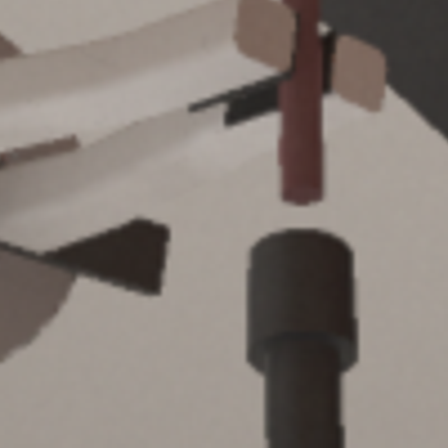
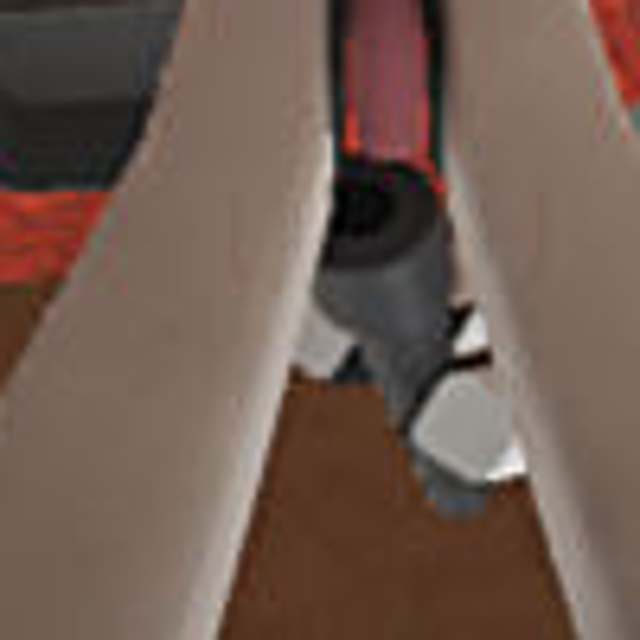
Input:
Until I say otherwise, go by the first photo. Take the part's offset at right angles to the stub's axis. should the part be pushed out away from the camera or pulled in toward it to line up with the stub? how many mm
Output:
pulled in toward the camera, 4.2 mm
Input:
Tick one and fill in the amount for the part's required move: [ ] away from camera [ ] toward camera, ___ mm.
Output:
Toward camera, 4.2 mm
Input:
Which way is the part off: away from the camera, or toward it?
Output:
away
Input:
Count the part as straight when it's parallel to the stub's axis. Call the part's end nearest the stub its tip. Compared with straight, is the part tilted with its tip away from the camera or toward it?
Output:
It's tilted with its tip away from the camera.
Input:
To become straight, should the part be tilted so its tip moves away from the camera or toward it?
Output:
It should be tilted so its tip moves toward the camera.
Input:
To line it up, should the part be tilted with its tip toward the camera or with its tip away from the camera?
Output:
Tilt it 11° with its tip toward the camera.
